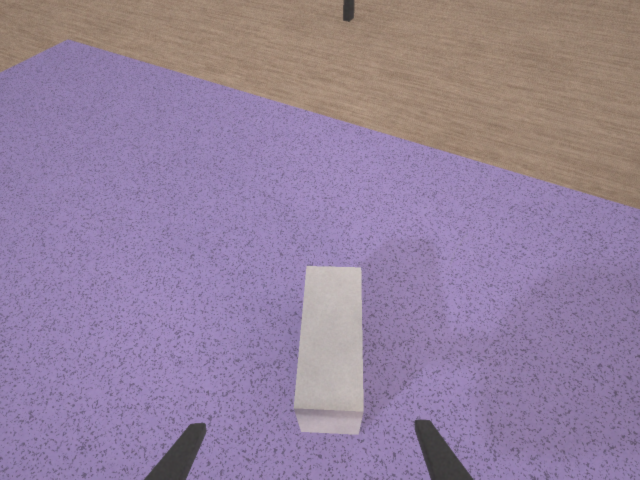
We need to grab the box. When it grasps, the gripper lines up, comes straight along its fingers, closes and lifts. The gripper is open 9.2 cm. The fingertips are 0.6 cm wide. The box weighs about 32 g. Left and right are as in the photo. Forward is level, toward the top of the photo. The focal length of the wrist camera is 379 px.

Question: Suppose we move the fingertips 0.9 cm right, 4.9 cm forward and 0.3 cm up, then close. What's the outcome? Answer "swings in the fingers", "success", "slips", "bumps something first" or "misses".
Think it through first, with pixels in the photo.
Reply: Open fingertips: (240, 321) and (418, 318)
Their height above the table: 5.7 cm
Way in: clear.
Between the pads: nothing. They close 0.8 cm to the side of it.
Answer: misses
